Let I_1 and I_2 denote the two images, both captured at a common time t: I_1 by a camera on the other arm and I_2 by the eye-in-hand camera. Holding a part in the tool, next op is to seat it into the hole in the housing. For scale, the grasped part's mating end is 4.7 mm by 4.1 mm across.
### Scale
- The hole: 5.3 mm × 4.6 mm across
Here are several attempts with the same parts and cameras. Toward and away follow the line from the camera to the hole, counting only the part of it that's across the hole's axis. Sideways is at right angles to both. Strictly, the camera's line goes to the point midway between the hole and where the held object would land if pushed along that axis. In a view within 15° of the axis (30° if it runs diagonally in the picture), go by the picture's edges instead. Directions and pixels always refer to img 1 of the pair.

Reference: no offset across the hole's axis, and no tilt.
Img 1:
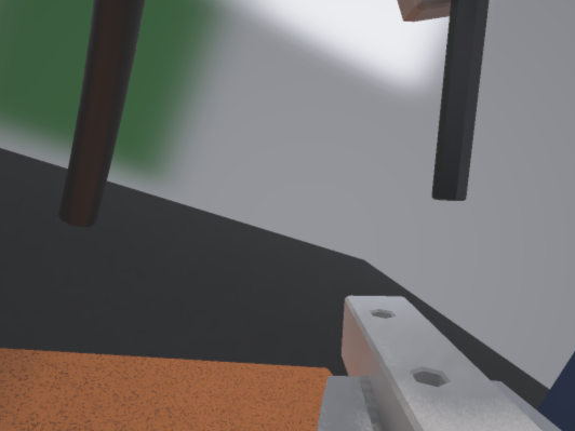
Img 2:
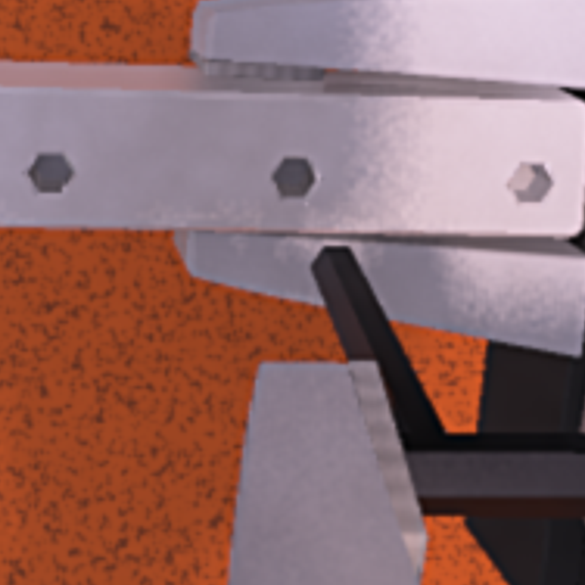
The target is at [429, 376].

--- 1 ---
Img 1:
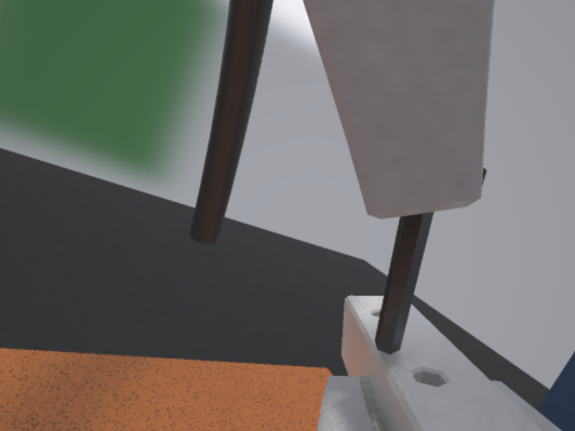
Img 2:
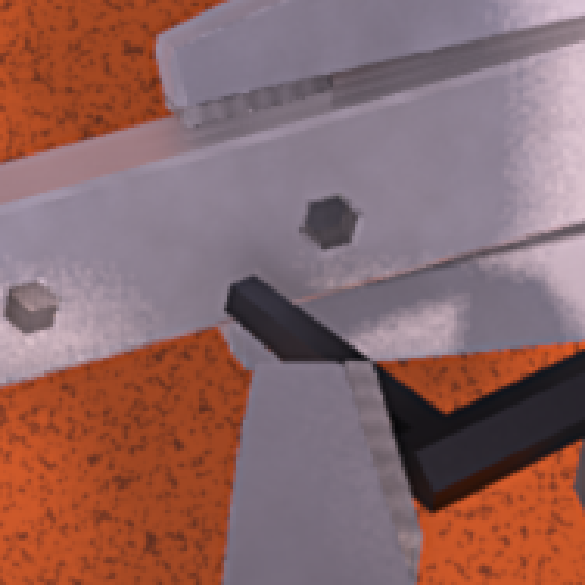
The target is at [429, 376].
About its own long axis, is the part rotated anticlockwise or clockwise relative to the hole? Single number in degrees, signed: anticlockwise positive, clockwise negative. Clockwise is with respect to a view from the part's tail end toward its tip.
0
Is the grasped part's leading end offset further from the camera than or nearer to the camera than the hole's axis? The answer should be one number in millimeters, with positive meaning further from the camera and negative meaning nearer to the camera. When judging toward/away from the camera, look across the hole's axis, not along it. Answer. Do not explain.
7.0
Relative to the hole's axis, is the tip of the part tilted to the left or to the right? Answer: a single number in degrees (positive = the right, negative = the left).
-7

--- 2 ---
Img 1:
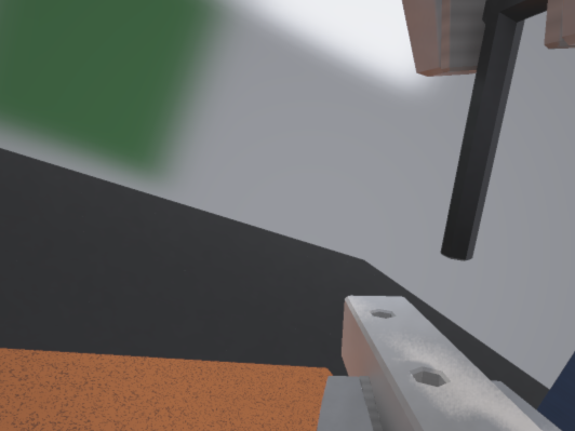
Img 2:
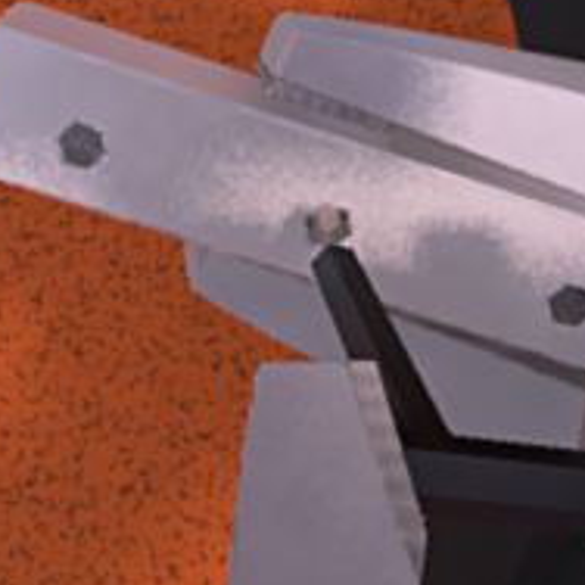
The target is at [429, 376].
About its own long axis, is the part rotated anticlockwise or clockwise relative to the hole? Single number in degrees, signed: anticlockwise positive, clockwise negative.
10
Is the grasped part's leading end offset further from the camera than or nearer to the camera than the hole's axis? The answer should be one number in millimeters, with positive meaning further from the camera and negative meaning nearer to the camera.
3.2
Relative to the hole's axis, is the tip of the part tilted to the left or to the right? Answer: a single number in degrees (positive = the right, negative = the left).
-5
